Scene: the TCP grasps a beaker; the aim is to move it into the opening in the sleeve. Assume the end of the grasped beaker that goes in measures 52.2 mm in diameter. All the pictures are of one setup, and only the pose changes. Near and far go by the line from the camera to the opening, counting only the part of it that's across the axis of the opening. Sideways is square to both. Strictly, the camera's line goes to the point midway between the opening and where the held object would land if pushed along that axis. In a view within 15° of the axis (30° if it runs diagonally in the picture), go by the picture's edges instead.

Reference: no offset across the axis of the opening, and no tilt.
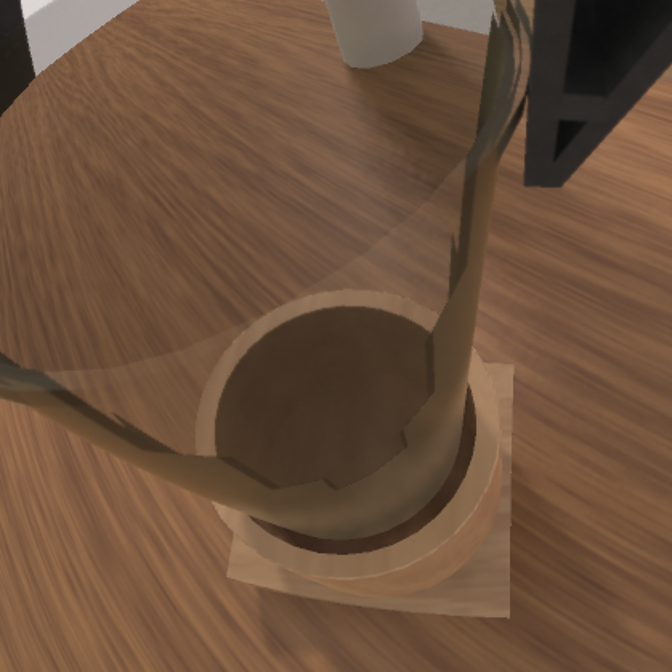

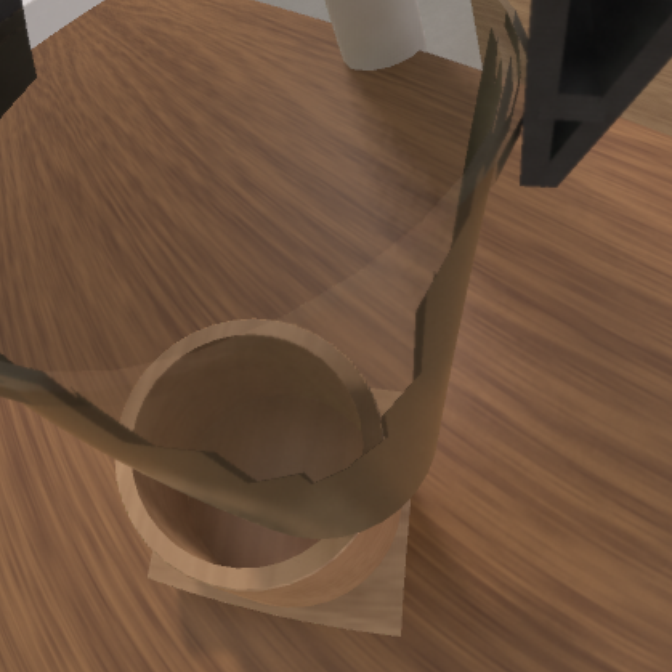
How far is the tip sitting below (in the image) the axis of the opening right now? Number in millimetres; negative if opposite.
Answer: -6.5
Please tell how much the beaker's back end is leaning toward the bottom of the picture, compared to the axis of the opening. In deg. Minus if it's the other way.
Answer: 0
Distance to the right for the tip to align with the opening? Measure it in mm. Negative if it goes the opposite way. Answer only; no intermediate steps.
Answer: -19.7
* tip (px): (317, 418)
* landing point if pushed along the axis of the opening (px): (325, 434)
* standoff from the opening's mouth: 9.2 mm

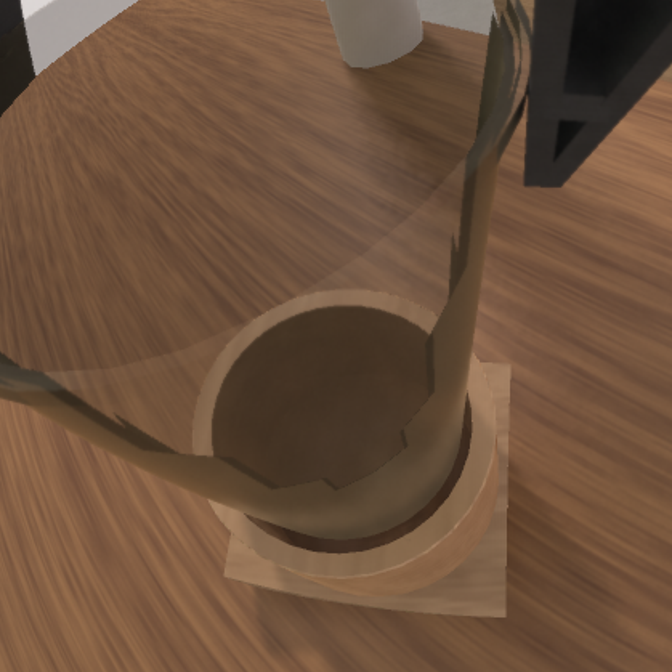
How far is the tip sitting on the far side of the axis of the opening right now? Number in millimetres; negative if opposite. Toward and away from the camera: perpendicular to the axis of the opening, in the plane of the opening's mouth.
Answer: -0.6
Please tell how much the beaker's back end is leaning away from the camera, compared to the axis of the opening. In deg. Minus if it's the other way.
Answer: 0
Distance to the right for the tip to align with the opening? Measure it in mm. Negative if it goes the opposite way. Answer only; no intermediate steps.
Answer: -0.7
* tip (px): (339, 418)
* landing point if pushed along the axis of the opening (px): (339, 419)
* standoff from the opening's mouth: 0.2 mm

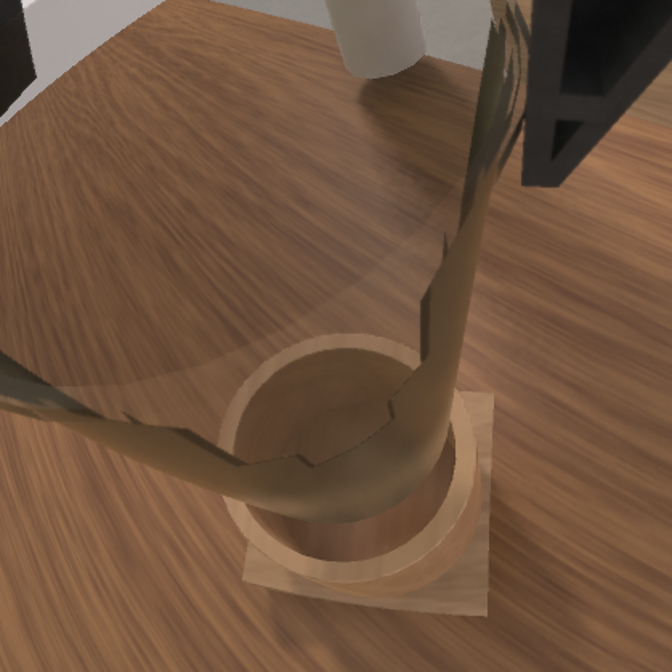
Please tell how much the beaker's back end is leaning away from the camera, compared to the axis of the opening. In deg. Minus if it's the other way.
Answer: -3
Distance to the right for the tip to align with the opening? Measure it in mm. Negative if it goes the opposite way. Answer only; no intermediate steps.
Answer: -3.7
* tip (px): (329, 404)
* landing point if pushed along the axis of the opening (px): (353, 443)
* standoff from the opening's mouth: 23.7 mm

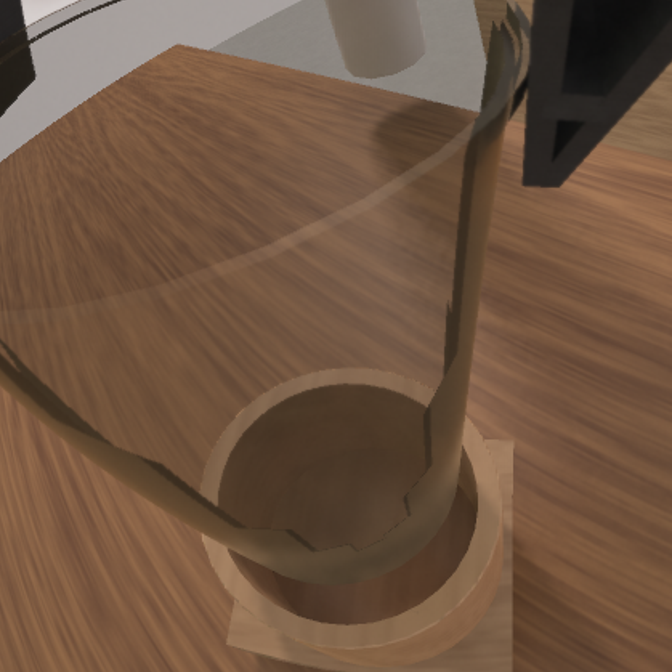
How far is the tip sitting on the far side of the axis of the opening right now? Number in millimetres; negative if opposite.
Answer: 2.5
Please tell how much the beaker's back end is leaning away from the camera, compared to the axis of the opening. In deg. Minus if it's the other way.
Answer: 0
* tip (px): (330, 461)
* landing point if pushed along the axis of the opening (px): (342, 482)
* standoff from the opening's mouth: 10.4 mm

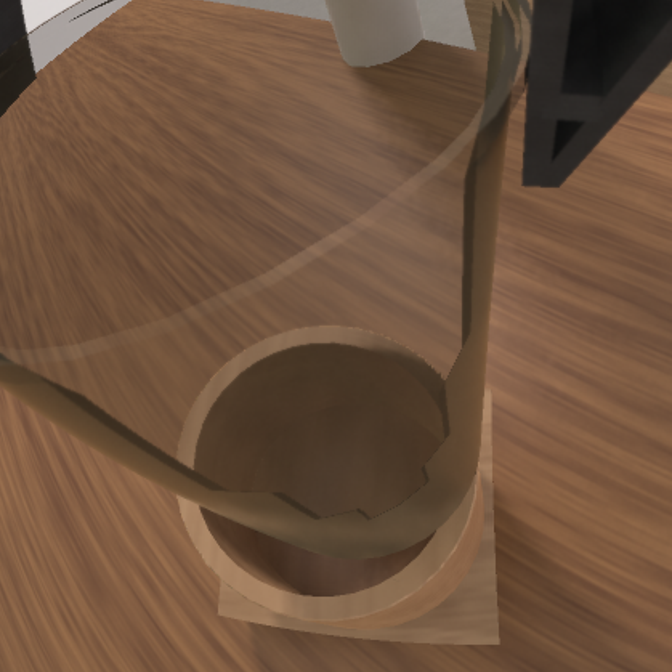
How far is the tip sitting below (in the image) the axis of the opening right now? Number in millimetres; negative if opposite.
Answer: -5.6
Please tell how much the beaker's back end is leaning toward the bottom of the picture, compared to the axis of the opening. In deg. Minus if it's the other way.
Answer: -3
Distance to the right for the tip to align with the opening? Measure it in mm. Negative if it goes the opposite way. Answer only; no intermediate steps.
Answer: -8.3
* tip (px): (354, 437)
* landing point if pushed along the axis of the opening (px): (358, 442)
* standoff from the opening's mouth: 3.2 mm

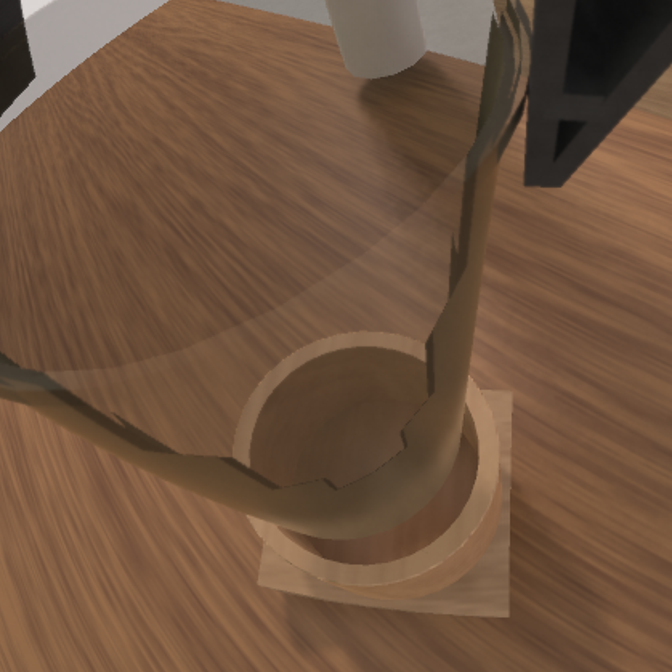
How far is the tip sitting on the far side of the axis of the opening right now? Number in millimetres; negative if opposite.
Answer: -1.2
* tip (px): (339, 419)
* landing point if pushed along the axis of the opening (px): (361, 452)
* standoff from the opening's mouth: 21.4 mm

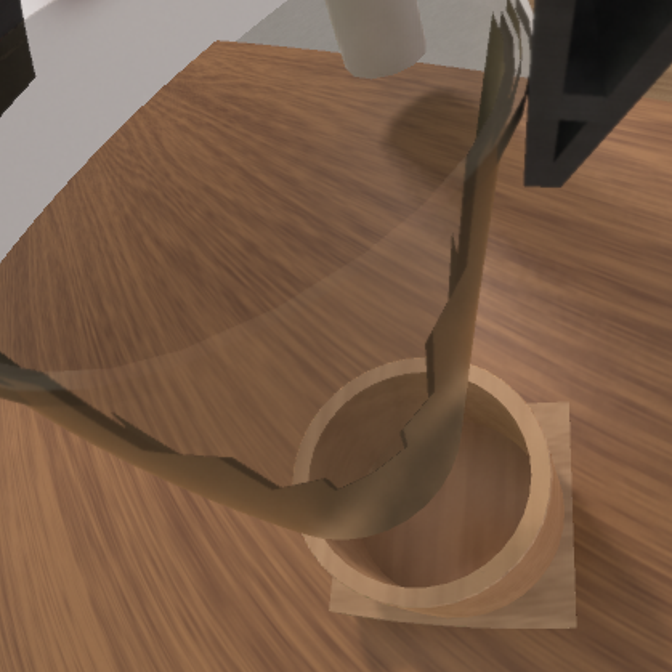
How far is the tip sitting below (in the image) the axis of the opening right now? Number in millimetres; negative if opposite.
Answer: -1.8
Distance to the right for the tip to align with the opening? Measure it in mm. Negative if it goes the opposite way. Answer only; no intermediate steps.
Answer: 7.8
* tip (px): (339, 419)
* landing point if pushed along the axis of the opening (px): (385, 464)
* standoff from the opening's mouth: 29.4 mm
